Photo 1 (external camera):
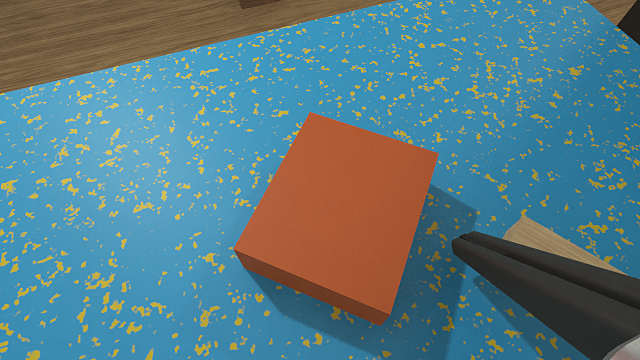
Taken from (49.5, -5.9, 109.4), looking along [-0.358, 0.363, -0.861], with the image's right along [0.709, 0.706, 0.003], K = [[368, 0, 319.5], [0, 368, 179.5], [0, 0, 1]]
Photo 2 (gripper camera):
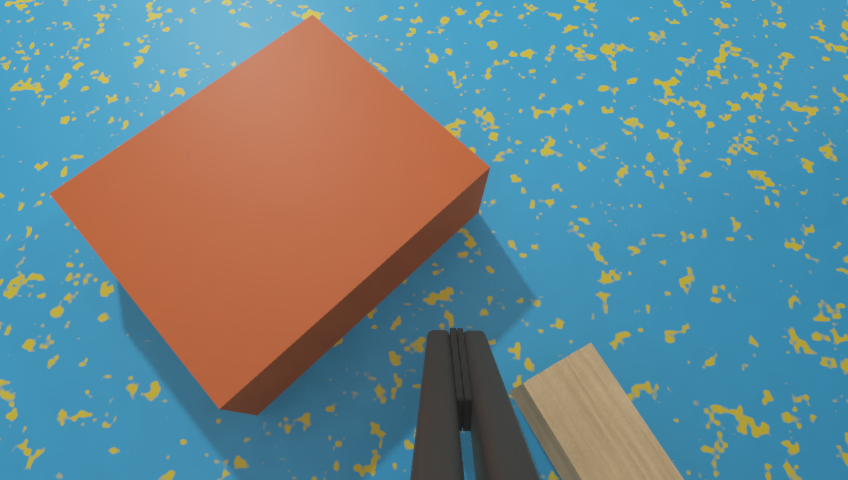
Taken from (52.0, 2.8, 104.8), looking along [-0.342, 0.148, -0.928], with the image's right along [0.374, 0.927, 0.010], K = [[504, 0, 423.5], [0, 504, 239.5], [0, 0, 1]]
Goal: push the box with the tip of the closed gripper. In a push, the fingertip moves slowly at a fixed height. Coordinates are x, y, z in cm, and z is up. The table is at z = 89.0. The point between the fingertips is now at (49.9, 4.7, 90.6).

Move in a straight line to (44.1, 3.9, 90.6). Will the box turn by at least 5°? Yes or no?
Yes
